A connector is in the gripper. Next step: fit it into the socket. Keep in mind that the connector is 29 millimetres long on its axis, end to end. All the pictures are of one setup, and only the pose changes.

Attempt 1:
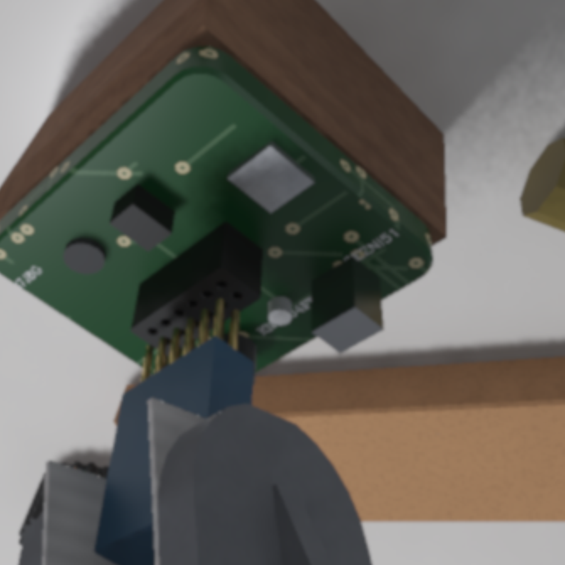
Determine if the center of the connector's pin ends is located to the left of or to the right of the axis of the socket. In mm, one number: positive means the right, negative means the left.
0.0
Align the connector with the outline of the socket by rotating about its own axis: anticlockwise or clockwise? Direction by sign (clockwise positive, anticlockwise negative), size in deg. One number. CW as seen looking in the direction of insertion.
0
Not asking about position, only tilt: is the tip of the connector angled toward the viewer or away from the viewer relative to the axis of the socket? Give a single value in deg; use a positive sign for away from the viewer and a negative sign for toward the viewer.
0
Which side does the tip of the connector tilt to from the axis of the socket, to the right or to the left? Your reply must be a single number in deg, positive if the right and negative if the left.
0
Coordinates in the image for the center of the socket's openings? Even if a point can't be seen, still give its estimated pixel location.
(193, 314)
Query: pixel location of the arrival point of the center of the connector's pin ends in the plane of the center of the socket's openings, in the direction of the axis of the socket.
(193, 314)
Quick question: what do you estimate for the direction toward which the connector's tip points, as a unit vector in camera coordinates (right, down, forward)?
[0.15, -0.68, 0.71]

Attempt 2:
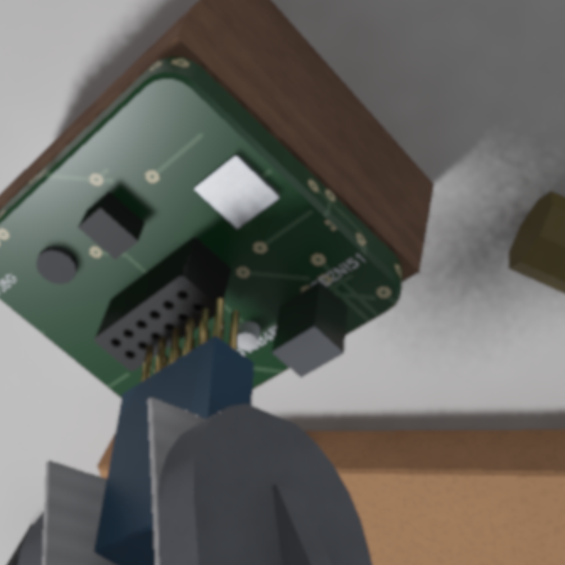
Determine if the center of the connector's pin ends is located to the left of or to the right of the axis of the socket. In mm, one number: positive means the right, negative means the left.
4.4
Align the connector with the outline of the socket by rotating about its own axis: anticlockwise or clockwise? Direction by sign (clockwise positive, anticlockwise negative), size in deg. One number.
0
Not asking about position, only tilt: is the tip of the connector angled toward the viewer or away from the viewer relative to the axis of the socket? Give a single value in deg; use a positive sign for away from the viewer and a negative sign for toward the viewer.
-6
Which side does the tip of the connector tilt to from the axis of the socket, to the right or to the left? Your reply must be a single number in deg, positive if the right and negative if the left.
-7
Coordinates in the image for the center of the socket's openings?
(155, 326)
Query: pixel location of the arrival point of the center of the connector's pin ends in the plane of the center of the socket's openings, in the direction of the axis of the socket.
(192, 327)
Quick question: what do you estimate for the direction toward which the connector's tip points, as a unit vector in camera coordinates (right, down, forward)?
[0.15, -0.68, 0.71]

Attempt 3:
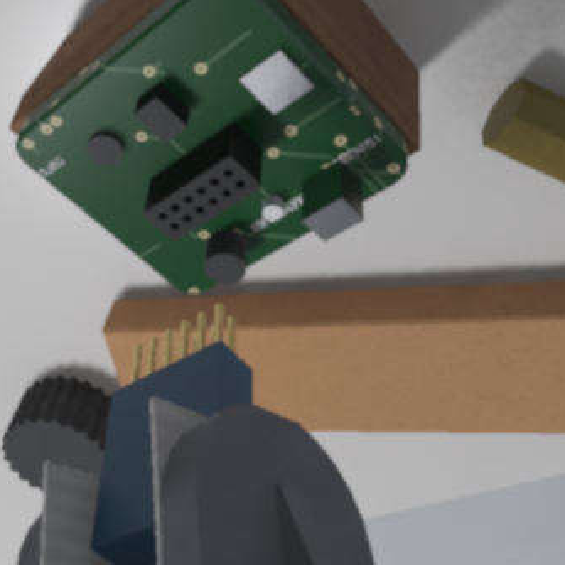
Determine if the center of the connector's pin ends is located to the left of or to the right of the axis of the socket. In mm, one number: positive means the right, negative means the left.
0.1
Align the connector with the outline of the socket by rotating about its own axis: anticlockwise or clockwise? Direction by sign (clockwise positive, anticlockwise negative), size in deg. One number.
-4
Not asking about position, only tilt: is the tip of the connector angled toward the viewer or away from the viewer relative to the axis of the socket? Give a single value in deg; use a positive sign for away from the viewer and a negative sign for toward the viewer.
1
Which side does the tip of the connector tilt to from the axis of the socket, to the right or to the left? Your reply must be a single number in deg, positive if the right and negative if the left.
-2
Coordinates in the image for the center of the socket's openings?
(200, 200)
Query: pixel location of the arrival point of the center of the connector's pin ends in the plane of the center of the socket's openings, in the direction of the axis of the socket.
(201, 201)
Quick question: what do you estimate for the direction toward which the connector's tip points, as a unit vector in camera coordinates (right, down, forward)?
[0.11, -0.67, 0.73]

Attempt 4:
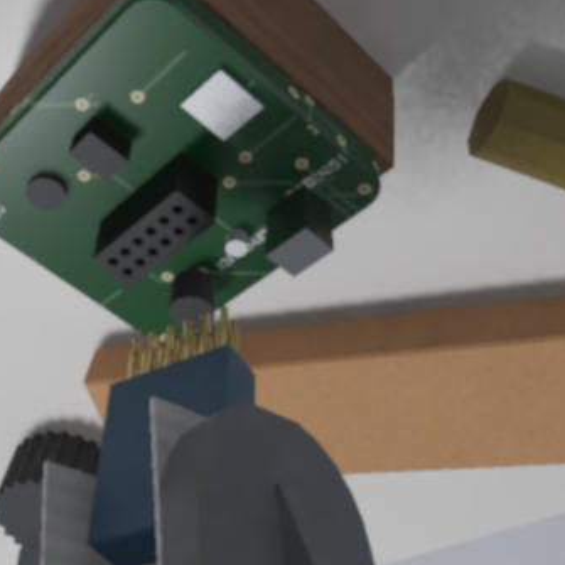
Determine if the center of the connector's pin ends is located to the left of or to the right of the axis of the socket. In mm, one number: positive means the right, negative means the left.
5.4
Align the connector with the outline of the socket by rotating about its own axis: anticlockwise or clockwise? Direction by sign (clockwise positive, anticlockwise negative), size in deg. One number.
-16
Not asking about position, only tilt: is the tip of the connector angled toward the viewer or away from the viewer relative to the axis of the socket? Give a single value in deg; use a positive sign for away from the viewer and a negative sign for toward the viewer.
-1
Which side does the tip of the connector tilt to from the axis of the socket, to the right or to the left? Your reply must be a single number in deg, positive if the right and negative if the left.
-1
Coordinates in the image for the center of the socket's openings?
(151, 242)
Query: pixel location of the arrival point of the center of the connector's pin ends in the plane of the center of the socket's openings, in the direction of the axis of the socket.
(190, 270)
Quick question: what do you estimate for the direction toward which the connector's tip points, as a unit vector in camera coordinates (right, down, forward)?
[0.11, -0.68, 0.72]
